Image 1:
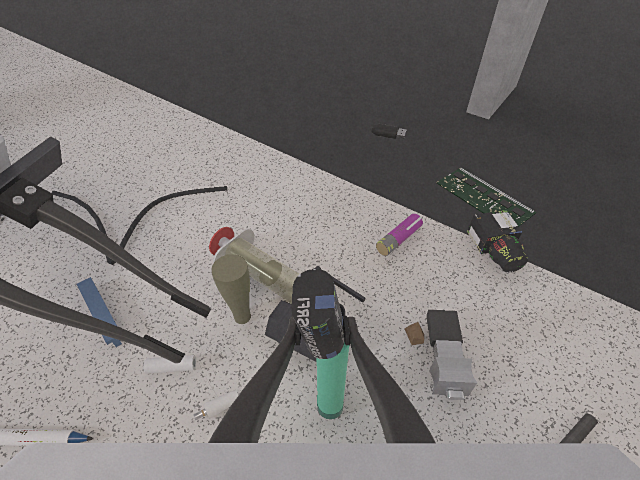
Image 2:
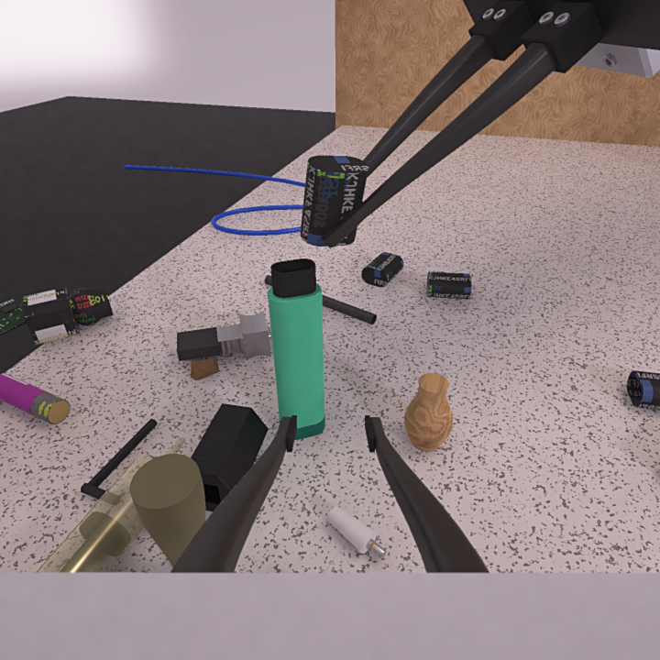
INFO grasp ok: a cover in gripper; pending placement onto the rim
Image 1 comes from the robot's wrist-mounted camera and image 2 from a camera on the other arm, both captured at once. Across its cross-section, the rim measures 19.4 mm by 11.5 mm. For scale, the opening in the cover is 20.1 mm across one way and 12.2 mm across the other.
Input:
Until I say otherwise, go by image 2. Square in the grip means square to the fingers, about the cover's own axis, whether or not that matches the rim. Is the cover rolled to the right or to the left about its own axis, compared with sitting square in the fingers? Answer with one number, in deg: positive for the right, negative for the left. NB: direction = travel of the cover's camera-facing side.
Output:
0
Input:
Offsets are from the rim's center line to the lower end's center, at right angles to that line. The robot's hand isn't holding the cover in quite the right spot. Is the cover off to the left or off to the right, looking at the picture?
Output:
It's off to the right.
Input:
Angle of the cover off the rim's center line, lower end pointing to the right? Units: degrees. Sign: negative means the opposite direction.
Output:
-8
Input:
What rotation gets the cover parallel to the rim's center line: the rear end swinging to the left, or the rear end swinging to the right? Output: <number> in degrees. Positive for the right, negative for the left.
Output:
-8
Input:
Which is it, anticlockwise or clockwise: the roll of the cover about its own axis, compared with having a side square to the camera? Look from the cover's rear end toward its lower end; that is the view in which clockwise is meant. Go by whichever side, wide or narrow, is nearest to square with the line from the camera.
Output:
anticlockwise
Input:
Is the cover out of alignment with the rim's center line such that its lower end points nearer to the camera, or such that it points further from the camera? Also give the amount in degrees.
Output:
7 deg further
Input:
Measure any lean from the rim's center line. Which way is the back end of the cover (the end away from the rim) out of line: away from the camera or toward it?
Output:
Toward it
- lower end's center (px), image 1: (325, 332)
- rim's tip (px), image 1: (333, 319)
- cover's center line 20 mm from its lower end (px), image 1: (317, 310)
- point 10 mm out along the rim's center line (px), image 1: (333, 307)
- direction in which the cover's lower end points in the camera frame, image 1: [0.14, 0.58, 0.80]
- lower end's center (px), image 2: (327, 236)
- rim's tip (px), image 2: (293, 265)
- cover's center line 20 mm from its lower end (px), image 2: (334, 192)
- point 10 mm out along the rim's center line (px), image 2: (291, 244)
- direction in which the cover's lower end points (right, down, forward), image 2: [-0.14, 0.75, 0.65]
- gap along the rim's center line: 13.2 mm
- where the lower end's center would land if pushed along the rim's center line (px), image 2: (328, 264)
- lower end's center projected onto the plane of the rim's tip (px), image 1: (325, 347)
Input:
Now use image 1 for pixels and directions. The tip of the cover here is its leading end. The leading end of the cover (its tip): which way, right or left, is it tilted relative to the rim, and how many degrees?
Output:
Right, 8°
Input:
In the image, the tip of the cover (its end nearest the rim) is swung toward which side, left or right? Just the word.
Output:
right
